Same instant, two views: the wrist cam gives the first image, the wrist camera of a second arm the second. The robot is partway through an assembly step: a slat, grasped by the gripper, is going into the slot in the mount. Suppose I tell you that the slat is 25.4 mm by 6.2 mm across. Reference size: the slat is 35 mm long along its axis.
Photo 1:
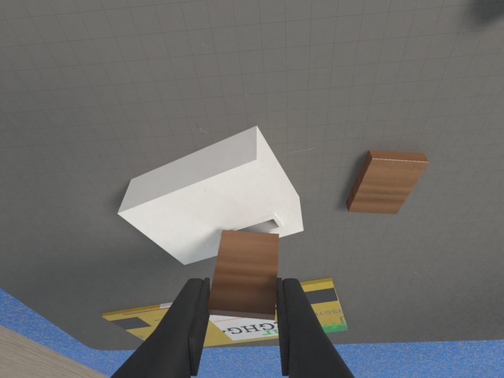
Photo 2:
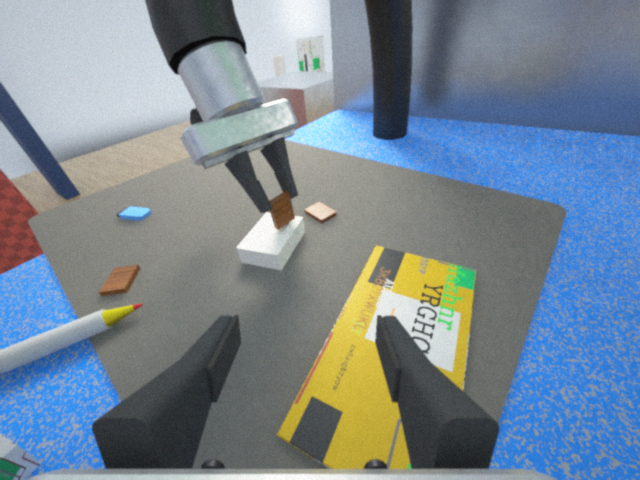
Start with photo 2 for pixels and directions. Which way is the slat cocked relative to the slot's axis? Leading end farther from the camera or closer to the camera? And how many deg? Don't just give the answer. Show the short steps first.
If it were straight, the slat would be seen about 56° from end-on
It's seen about 51° from end-on
Its tail end leans 56 - 51 = 5° closer to the camera, so its leading end points farther from the camera
Final answer: 5° farther
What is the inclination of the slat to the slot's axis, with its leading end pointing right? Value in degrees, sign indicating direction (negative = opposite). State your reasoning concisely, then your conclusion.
Leading end at (285, 223)
30 mm back along its center line: (279, 201)
If it were straight, that would be at (280, 200)
The difference has a component of 1.3 px left
At about 0.96 px/mm, that's 1.3 / 0.96 = 1.4 mm
Its tail end leans asin(1.4 / 30) = 3° that way, so its leading end points right
Final answer: 3
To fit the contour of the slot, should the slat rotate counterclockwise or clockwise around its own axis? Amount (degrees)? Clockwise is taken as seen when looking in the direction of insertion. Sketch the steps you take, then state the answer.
Across its leading end, its midline runs from (276, 229) to (293, 217)
Matched to the slot, that would run from (280, 230) to (289, 216)
So it's rolled about 27° clockwise
Final answer: 27° counterclockwise
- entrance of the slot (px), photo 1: (250, 230)
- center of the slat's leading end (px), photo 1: (250, 235)
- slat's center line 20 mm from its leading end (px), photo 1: (245, 276)
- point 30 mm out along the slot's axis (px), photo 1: (249, 293)
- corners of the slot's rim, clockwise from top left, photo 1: (222, 234), (273, 218), (279, 227), (230, 241)
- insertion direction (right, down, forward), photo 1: [0.00, -0.72, 0.69]
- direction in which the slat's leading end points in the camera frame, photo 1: [0.09, -0.75, 0.65]
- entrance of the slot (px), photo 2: (285, 225)
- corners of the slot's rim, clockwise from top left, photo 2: (287, 218), (292, 218), (283, 232), (277, 231)
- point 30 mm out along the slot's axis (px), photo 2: (280, 202)
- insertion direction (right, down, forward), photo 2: [0.08, 0.78, 0.63]
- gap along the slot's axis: 2.5 mm
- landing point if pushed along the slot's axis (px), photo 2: (285, 225)
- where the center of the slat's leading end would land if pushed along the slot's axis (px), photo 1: (250, 230)
